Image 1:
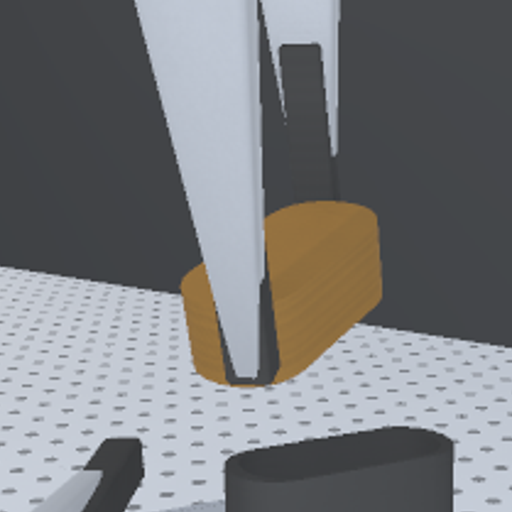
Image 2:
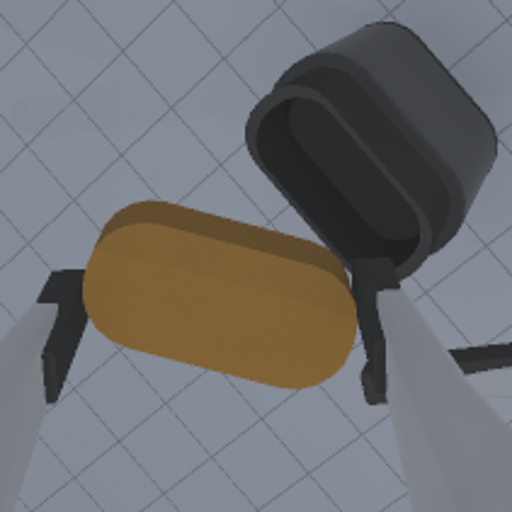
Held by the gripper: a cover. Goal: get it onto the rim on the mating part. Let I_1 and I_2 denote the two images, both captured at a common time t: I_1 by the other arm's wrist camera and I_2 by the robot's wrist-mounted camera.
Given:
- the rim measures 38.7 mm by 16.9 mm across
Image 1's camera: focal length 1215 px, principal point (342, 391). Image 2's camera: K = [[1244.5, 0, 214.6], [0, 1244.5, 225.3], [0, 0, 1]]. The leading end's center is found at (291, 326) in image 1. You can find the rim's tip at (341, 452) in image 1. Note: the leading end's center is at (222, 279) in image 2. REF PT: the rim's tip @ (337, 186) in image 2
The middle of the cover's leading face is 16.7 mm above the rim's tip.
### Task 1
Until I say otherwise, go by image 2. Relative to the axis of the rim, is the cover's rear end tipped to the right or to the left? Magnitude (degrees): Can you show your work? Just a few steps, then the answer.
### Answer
Leading end at (222, 279)
10 mm back along its center line: (220, 298)
If it were straight, that would be at (202, 297)
The difference has a component of 17.3 px to the right
At about 6.2 px/mm, that's 17.3 / 6.2 = 2.8 mm
Its rear end leans asin(2.8 / 10) = 16° that way, so its leading end points to the left
=> right, 16 degrees
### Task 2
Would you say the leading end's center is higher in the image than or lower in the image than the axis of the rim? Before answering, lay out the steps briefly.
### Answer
Leading end at (222, 279), rim at (337, 186)
Gap along the axis ≈ 16.7 mm
Pushed straight on, it lands at (251, 251)
Its miss has a component of 72.3 px toward the bottom of the picture
Scale that way ≈ 5.66 px/mm
Offset = 72.3 / 5.66 = 12.8 mm
=> lower
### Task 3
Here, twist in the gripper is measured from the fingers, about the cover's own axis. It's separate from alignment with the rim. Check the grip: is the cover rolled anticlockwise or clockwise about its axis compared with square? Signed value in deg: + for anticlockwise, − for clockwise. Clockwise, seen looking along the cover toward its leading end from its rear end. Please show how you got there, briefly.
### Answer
Across its leading end, its midline runs from (96, 245) to (346, 312)
Square in the fingers, that would run from (93, 283) to (352, 274)
So it's rolled about 18° clockwise
=> -18
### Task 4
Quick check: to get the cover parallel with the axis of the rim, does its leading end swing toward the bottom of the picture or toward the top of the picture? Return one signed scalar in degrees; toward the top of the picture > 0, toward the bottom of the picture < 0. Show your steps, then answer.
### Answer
Leading end at (222, 279)
10 mm back along its center line: (220, 298)
If it were straight, that would be at (202, 297)
The difference has a component of 0.1 px toward the bottom of the picture
At about 6.17 px/mm, that's 0.1 / 6.17 = 0.0 mm
Its rear end leans asin(0.0 / 10) = 0° that way
=> 0
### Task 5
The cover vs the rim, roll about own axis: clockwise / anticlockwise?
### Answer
anticlockwise
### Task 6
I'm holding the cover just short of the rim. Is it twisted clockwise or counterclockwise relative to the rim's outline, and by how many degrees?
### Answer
Counterclockwise, 32 degrees.
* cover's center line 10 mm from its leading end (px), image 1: (285, 273)
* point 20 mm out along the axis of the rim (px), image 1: (340, 330)
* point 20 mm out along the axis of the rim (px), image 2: (309, 214)
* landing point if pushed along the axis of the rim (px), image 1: (293, 420)
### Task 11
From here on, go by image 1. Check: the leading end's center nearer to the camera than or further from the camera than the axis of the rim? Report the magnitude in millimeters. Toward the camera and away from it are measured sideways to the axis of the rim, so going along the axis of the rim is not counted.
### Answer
further, 18.0 mm
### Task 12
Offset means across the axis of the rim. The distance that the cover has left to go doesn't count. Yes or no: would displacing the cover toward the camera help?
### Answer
Yes
